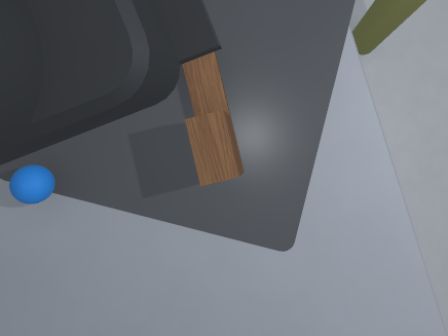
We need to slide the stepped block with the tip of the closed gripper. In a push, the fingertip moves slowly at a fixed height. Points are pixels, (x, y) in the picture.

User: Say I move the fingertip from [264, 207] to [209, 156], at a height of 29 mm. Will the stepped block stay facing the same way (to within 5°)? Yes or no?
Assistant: No
